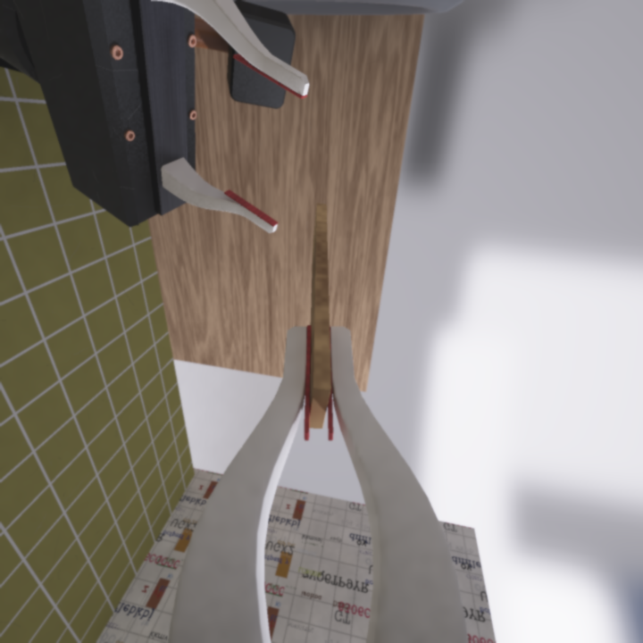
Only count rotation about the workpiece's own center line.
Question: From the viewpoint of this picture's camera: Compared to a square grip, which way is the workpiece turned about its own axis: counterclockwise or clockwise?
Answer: clockwise
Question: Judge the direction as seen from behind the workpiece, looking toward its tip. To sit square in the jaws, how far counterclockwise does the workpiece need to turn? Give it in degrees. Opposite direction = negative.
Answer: 6
